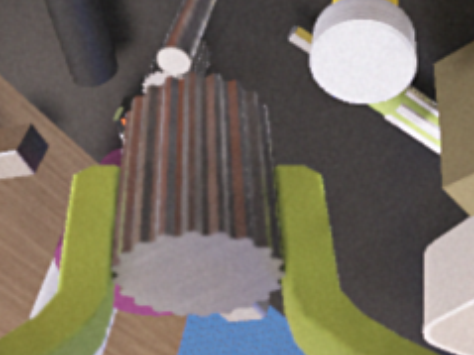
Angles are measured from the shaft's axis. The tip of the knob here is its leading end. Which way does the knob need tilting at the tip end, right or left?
Right
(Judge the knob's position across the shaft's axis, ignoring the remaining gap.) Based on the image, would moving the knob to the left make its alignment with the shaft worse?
No
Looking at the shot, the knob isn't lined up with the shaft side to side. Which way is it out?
Right
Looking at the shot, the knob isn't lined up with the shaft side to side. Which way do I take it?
Left
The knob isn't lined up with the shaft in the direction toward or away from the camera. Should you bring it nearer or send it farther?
Farther
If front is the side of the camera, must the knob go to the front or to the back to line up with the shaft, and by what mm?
To the back, 3 mm.
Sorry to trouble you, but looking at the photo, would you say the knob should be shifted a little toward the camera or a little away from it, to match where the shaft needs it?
away
